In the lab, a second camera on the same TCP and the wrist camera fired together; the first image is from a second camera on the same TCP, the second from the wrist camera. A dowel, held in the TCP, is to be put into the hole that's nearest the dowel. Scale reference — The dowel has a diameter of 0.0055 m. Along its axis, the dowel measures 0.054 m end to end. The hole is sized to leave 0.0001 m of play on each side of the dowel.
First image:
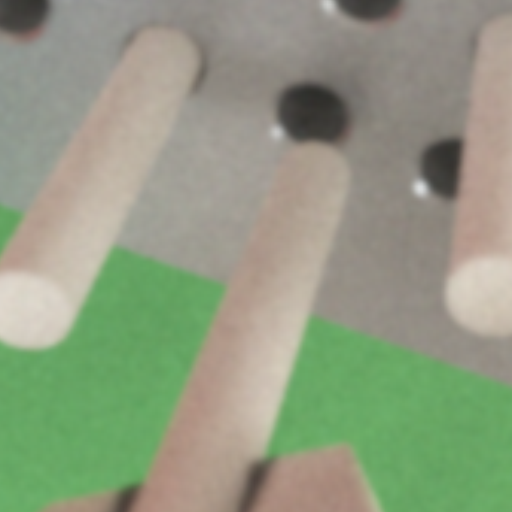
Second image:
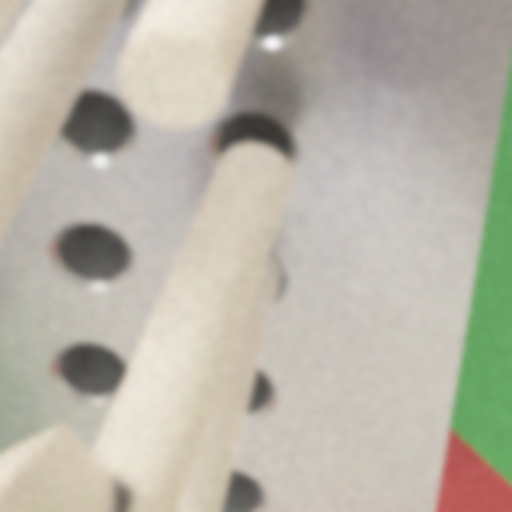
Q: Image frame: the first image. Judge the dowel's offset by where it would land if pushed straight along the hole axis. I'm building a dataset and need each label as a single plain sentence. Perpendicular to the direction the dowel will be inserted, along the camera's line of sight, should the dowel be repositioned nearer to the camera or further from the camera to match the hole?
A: It should be repositioned nearer to the camera.

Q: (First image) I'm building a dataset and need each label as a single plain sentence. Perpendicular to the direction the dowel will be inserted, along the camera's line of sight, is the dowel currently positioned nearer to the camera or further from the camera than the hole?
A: It is positioned further from the camera.

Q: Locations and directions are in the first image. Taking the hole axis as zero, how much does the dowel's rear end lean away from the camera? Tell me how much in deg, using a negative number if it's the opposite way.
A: -3

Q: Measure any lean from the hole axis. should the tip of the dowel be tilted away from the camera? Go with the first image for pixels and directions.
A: no

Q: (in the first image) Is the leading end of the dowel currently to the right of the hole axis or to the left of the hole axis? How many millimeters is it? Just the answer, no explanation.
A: 2 mm right

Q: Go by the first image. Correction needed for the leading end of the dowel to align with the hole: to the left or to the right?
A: Left
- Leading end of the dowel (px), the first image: x=314, y=174
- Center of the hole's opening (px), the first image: x=310, y=119
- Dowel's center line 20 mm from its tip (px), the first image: x=262, y=317
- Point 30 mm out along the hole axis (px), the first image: x=233, y=353
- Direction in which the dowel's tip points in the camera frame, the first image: [0.02, -0.41, 0.91]
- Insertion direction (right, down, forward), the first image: [0.01, -0.47, 0.88]
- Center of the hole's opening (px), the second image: x=253, y=149
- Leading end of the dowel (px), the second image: x=255, y=174
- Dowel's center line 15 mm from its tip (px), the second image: x=203, y=307
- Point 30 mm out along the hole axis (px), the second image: x=168, y=418
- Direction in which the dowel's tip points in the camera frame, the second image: [0.10, -0.54, 0.84]
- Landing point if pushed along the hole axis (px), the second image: x=268, y=132
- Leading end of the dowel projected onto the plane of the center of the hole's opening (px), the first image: x=326, y=137
